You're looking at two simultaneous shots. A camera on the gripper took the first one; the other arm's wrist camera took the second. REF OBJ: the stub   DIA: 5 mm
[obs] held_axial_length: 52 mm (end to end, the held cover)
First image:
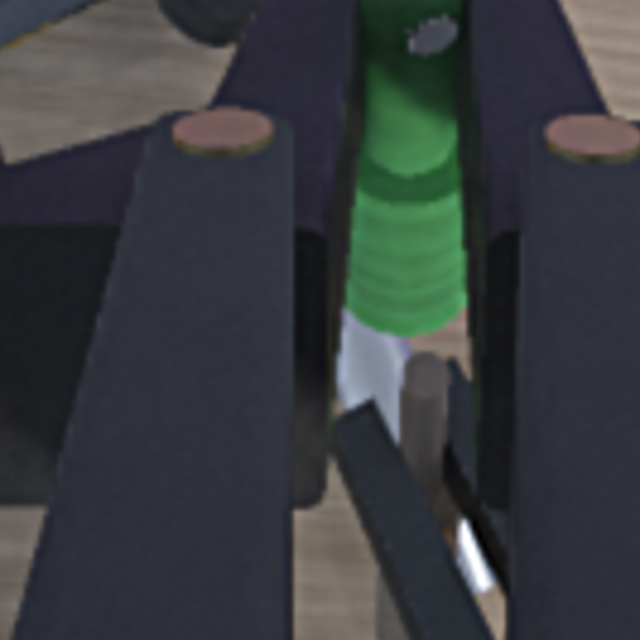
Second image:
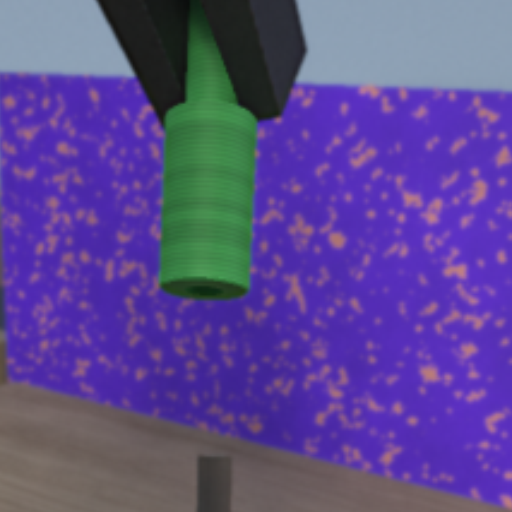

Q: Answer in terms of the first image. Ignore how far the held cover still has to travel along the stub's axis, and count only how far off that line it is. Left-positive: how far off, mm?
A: 2.3 mm
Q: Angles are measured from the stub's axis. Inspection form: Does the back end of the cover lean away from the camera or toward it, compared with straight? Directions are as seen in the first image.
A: The back end leans 3° away from the camera.
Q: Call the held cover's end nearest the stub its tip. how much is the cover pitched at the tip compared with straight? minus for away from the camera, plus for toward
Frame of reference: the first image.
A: +3°
